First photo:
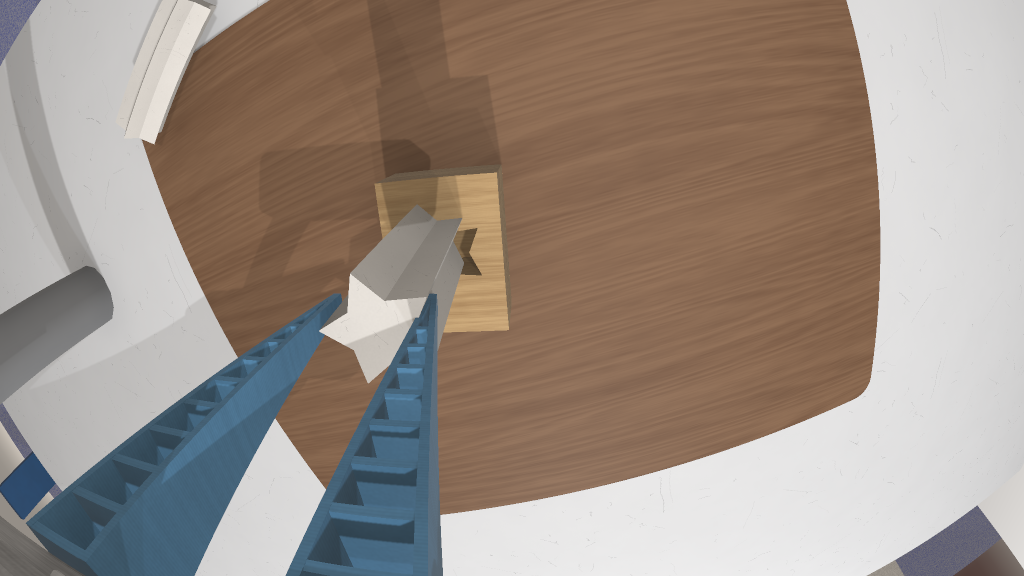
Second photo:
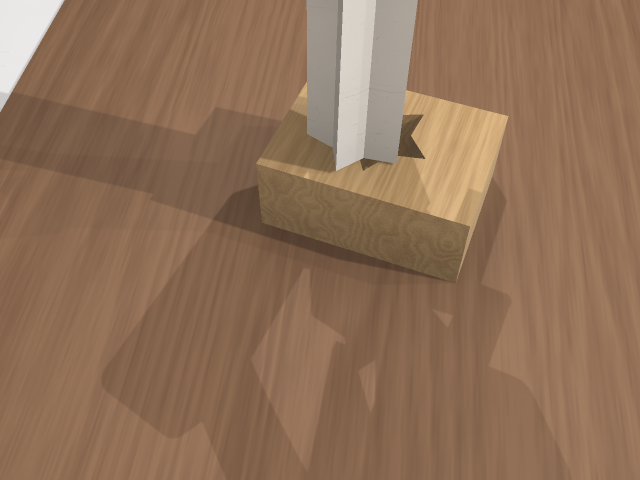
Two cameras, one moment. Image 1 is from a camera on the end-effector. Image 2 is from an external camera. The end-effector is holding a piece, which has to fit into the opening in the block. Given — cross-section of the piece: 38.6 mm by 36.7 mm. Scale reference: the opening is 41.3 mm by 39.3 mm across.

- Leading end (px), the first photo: (431, 241)
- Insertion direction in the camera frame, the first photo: [0.04, -0.38, 0.92]
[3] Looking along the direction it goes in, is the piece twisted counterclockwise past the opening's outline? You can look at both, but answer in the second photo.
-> No.
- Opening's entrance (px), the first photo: (446, 254)
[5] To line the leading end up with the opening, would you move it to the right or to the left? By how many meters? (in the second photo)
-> 0.0093 m right
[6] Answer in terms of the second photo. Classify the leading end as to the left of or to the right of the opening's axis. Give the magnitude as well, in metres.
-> 0.0093 m left
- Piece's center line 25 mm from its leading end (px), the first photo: (422, 256)
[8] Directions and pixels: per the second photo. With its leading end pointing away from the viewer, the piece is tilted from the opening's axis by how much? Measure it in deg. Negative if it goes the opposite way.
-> -2
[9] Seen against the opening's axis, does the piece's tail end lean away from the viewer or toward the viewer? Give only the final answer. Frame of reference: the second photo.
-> Away
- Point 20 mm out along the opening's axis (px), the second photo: (384, 95)
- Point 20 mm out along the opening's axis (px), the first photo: (438, 267)
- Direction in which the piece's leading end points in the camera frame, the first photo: [0.00, -0.38, 0.92]
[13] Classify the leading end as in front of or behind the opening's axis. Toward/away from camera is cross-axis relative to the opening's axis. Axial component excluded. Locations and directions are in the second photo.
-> In front
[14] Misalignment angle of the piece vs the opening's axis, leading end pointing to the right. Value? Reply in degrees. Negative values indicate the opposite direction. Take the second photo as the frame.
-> -1
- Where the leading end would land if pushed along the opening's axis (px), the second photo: (357, 140)
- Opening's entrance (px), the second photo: (381, 134)
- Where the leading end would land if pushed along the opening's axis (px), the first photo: (431, 240)
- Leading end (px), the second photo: (357, 138)
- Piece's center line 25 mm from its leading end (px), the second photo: (360, 88)
